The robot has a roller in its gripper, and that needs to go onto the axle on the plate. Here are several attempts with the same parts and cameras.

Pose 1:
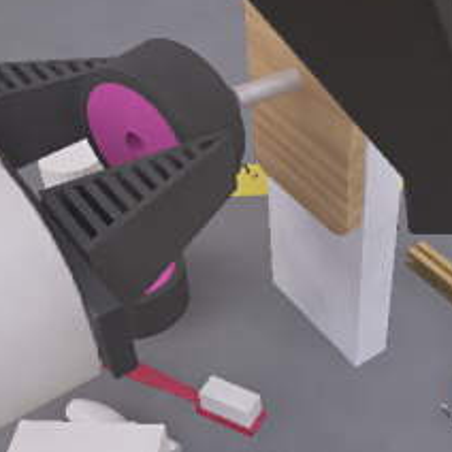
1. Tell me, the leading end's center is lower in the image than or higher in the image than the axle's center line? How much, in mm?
1.8 mm higher
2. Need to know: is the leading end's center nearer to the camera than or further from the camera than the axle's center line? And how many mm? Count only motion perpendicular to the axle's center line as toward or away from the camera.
0.4 mm further
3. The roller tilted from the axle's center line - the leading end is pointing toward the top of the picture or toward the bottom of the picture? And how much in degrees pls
12° up
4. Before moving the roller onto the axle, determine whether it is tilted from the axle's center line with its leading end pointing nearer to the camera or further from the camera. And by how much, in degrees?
16° further
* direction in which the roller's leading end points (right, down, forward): [0.55, -0.55, 0.62]
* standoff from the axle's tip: 15.7 mm

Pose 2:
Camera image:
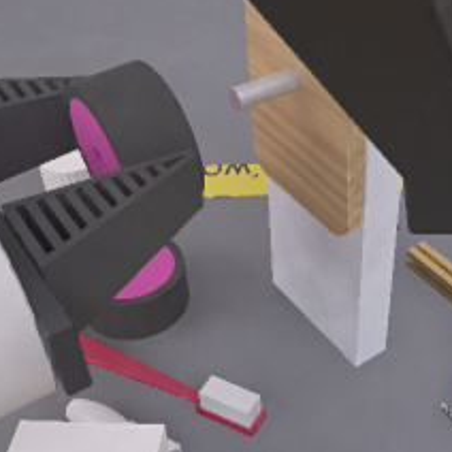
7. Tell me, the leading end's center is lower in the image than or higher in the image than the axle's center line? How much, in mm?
2.6 mm lower
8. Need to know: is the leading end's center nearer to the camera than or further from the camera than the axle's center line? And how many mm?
4.4 mm further
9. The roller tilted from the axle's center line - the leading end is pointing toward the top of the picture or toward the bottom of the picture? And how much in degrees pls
2° up
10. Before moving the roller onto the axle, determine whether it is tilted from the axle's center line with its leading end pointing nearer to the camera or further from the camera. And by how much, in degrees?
2° nearer
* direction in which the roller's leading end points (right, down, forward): [0.80, -0.42, 0.43]
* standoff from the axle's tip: 22.8 mm

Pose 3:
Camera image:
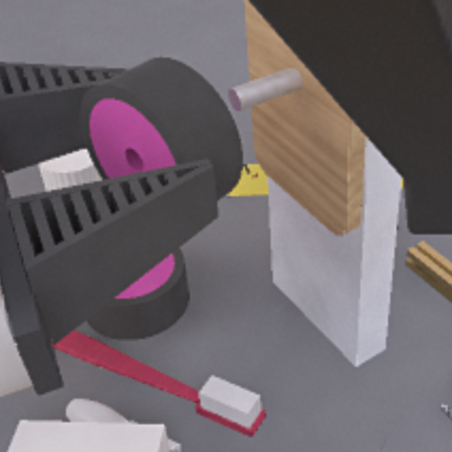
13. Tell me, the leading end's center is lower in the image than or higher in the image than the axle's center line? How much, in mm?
3.5 mm lower
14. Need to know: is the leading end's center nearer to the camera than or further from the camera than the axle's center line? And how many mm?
2.7 mm further
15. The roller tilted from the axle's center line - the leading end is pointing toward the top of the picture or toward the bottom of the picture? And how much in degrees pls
8° up
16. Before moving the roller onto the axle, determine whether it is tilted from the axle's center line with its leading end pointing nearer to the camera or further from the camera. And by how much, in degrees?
14° further
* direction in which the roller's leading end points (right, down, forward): [0.60, -0.50, 0.63]
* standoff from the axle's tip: 16.5 mm

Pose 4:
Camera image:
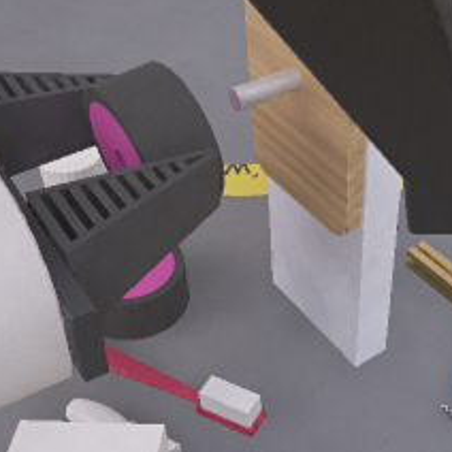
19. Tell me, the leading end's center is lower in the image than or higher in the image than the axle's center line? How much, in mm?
4.0 mm lower
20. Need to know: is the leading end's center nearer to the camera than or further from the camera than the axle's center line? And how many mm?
5.5 mm further
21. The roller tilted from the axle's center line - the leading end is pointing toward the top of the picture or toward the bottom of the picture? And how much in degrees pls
5° up
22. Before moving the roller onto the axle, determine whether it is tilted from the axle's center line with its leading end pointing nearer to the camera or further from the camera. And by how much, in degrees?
1° nearer
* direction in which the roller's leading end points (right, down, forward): [0.78, -0.46, 0.42]
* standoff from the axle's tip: 16.9 mm

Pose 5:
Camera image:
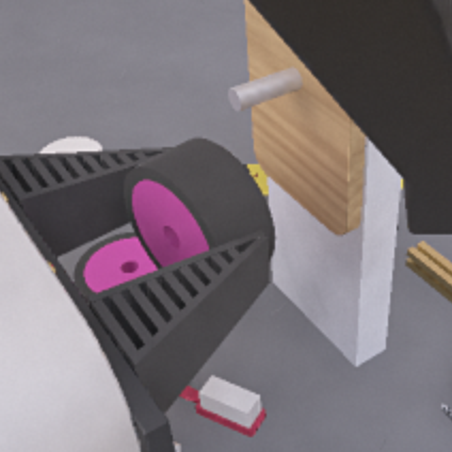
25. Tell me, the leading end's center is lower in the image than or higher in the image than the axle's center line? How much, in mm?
29.0 mm lower
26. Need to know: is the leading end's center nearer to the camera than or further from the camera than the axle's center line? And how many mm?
6.2 mm further
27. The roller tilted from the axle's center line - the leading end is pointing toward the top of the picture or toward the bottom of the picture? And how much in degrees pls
7° up
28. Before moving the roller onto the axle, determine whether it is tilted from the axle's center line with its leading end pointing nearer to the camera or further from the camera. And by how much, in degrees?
9° further
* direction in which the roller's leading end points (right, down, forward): [0.67, -0.47, 0.57]
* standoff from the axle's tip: 13.2 mm

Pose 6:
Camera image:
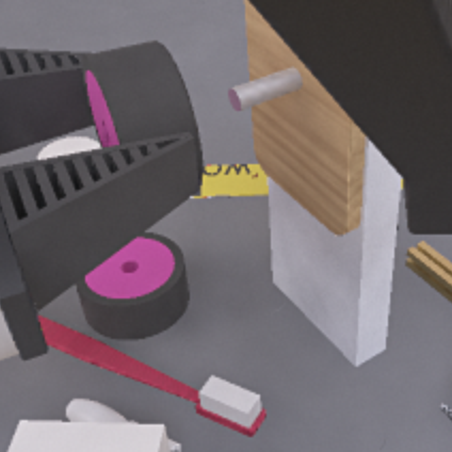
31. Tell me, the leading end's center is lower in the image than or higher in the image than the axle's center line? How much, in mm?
1.1 mm higher
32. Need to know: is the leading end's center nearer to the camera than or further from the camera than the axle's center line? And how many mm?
4.7 mm further
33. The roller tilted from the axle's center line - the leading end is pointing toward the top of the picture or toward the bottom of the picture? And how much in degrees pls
5° down
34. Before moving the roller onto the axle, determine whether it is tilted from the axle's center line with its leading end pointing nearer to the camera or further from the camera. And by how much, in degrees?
8° nearer
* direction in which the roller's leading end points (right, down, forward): [0.89, -0.29, 0.36]
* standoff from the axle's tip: 17.8 mm

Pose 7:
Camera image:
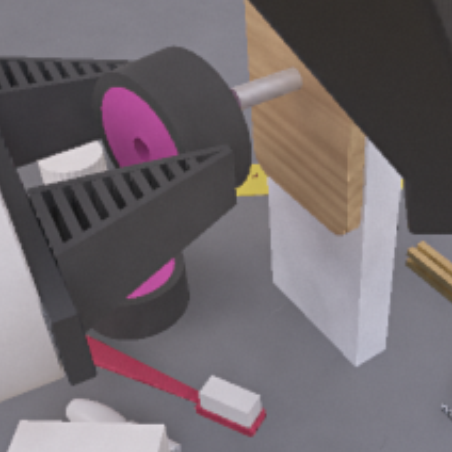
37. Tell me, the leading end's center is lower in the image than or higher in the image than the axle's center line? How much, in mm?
2.3 mm lower
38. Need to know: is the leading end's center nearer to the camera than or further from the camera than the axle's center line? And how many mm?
2.8 mm nearer
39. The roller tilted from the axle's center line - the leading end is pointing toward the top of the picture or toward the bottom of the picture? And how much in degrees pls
6° up
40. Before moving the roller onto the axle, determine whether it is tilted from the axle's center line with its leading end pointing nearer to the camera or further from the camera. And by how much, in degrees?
9° further
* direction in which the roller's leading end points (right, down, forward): [0.68, -0.47, 0.56]
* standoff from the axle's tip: 13.9 mm

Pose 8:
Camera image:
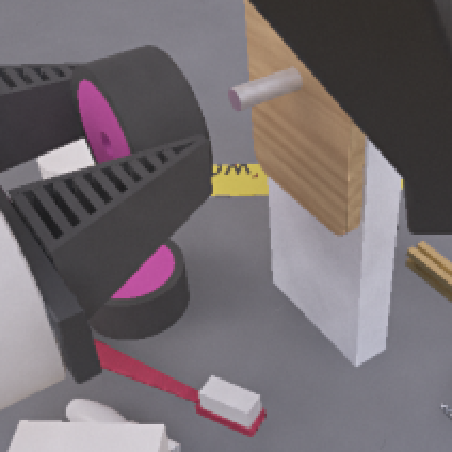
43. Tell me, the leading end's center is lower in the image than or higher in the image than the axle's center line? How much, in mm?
0.0 mm
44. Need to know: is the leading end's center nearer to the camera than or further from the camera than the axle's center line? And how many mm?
0.0 mm
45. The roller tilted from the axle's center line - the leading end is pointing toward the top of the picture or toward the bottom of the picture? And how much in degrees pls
0°
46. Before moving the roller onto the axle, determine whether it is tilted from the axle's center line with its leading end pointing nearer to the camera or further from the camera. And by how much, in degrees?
0°
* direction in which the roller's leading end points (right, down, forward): [0.80, -0.38, 0.46]
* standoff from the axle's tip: 20.5 mm
